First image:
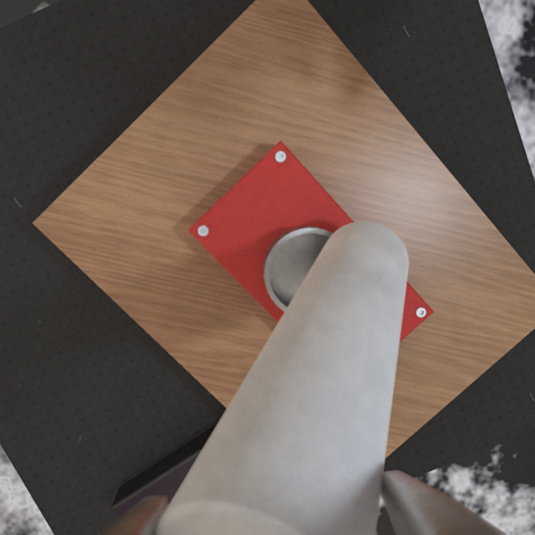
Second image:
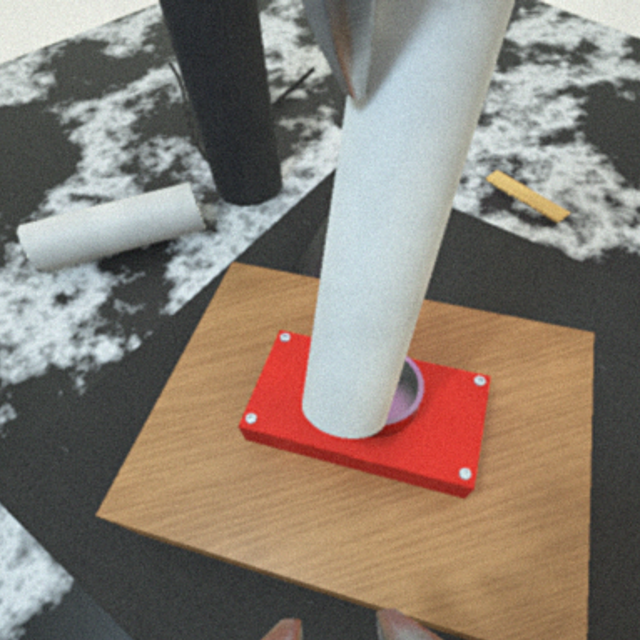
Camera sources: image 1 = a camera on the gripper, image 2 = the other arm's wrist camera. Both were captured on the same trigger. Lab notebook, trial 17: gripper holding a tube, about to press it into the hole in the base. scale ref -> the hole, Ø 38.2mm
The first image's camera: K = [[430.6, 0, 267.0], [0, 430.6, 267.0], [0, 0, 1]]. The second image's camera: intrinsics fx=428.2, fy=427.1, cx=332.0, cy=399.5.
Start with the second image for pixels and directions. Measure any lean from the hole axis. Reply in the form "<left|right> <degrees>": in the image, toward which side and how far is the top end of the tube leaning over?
right 9
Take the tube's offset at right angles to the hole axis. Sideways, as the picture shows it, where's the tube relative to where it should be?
Too far left
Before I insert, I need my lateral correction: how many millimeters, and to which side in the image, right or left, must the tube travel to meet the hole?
15 mm, right
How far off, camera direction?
19 mm too close to the camera.
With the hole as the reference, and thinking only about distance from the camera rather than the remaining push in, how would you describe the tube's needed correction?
Further from the camera
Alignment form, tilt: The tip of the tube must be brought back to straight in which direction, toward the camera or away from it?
The tip must be brought back 26° away from the camera.
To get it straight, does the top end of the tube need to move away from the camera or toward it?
Toward
